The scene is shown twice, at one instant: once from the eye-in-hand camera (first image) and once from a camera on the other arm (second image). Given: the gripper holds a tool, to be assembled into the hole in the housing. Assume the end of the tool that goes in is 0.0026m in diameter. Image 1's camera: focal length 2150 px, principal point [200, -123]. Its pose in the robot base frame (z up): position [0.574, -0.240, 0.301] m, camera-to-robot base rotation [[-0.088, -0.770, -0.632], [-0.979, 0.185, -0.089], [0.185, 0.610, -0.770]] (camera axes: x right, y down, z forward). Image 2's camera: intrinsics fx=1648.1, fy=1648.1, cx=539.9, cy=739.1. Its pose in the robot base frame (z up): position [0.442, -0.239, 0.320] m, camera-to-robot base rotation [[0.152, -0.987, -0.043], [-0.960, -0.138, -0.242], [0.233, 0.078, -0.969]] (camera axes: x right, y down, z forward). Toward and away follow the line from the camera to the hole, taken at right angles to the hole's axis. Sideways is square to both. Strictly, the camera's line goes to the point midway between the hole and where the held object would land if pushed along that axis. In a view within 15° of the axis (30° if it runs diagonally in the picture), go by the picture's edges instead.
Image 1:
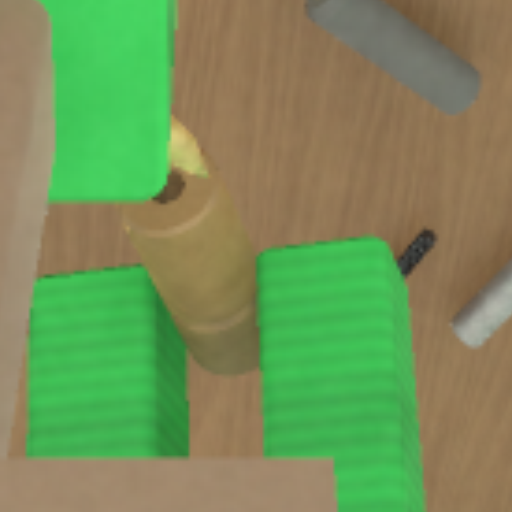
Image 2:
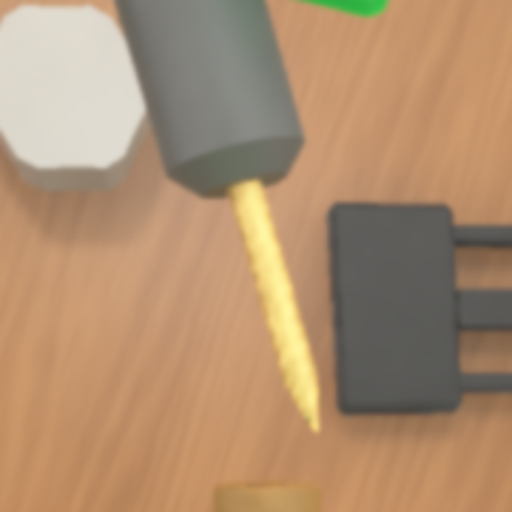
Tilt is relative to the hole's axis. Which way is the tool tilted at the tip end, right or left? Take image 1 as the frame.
Right
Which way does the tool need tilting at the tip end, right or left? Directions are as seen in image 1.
Left
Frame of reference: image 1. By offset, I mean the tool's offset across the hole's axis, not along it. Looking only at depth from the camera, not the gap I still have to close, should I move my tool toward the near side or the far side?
Toward the far side.
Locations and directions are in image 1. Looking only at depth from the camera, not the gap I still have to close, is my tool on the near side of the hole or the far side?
It's on the near side.
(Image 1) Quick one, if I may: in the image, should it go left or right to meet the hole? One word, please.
left
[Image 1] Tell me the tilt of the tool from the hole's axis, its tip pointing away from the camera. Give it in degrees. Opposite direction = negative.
-6.7
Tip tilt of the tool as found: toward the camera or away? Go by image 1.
As found, the tip is tilted 6.7° toward the camera.
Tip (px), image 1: [206, 176]
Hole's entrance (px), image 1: [165, 186]
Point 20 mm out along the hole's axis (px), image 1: [92, 33]
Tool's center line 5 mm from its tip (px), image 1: [173, 141]
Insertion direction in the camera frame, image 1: [0.24, 0.64, 0.73]
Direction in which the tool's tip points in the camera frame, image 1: [0.49, 0.59, 0.64]
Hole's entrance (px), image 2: [267, 484]
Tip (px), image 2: [315, 431]
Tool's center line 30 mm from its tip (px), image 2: [198, 27]
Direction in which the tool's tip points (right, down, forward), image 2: [0.26, 0.95, 0.19]
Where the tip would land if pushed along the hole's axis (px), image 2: [317, 486]
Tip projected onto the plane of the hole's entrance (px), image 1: [220, 206]
